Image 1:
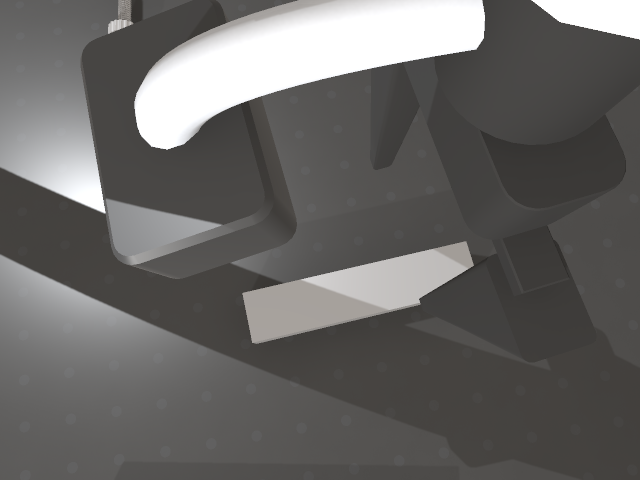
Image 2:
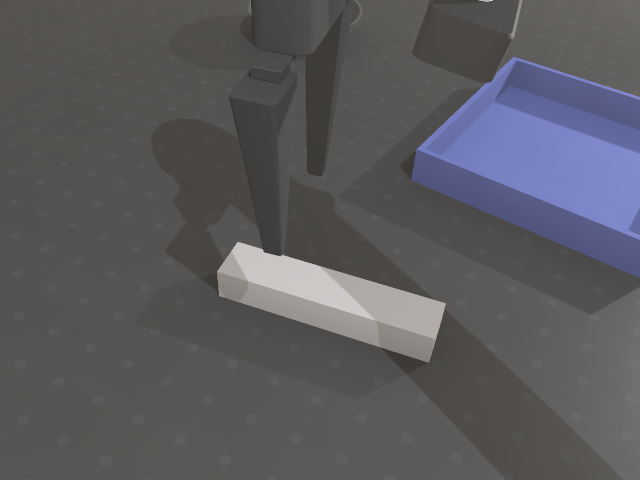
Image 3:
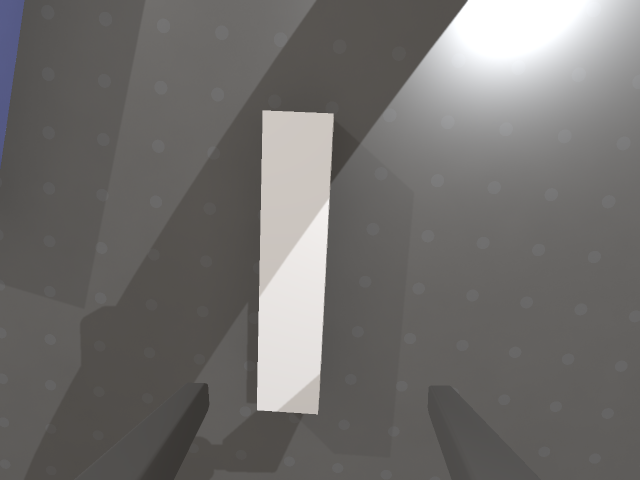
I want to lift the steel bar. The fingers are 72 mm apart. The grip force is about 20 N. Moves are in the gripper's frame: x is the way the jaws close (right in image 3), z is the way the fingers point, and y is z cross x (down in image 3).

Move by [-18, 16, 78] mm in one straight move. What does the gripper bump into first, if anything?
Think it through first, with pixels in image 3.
Path of the gripper's tip: [317, 396] to [290, 339]
Height above the table: 103 mm to 24 mm
Nothing is in the way.
Answer: Nothing

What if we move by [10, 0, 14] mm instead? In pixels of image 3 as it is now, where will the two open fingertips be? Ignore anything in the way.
[249, 373] and [448, 375]

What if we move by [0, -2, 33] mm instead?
[233, 345] and [410, 346]
